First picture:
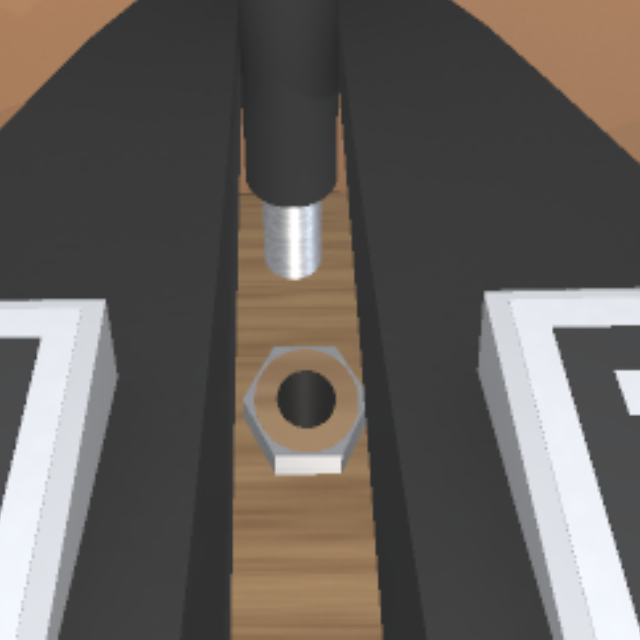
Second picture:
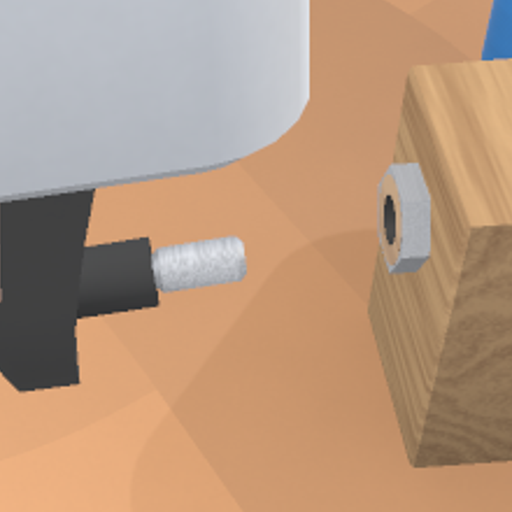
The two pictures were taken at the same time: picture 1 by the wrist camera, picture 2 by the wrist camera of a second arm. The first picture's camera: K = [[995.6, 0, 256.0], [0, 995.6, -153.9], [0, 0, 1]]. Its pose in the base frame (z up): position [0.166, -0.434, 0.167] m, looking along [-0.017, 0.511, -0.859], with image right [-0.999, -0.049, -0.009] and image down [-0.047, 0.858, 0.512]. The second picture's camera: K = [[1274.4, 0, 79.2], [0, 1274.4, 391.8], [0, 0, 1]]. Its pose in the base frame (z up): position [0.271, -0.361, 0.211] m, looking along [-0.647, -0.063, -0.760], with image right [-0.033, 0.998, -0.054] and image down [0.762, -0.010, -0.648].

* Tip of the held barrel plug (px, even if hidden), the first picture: (293, 262)
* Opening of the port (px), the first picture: (306, 398)
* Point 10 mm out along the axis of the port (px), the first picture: (305, 339)
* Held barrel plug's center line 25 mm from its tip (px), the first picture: (288, 48)
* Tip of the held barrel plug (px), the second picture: (244, 257)
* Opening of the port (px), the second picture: (390, 220)
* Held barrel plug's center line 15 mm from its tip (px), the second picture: (121, 276)
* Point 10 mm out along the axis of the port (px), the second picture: (305, 226)
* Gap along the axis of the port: 17.3 mm
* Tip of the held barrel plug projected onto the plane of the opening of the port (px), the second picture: (388, 246)
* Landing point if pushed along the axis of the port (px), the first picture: (295, 367)

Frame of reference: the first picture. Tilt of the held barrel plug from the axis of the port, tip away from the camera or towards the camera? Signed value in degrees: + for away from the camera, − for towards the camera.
-7

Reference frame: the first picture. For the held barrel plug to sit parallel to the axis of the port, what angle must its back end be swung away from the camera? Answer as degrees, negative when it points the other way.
-7

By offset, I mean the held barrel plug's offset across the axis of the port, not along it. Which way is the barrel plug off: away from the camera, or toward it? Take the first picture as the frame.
away

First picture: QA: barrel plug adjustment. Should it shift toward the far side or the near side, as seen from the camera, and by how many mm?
Near side, 3.3 mm
